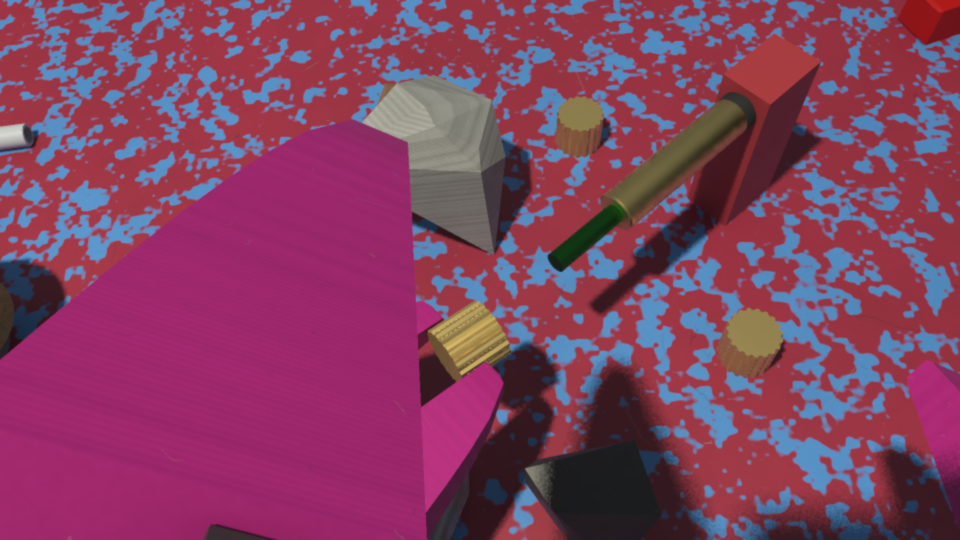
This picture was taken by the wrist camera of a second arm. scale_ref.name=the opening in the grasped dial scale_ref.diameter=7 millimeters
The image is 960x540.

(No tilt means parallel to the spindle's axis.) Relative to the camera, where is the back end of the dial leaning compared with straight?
Away from the camera
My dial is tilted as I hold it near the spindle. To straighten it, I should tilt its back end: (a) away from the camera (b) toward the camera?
b
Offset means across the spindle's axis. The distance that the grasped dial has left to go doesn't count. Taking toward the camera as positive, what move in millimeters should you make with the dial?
3 mm
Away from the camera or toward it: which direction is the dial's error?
Away from the camera.
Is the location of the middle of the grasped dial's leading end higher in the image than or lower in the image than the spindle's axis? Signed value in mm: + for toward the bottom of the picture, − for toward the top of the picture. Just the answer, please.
3
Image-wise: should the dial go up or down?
Up
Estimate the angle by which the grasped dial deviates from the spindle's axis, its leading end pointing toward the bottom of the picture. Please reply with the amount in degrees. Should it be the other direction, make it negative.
6.5
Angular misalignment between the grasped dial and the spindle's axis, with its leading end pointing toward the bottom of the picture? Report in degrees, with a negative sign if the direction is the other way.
6.5
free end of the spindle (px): (555, 263)
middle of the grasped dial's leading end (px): (492, 327)
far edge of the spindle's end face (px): (552, 265)
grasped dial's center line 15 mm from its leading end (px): (450, 355)
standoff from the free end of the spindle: 27 mm
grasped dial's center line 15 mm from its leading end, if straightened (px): (454, 359)
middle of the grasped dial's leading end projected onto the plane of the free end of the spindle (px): (557, 272)
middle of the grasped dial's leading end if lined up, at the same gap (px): (489, 318)
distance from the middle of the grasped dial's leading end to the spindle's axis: 4 mm
